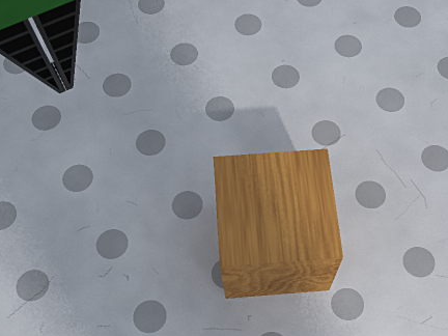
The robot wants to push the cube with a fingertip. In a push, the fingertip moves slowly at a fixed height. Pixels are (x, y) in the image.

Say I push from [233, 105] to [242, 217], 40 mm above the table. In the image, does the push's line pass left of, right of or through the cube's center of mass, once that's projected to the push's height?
Left of it

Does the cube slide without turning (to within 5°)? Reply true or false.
false
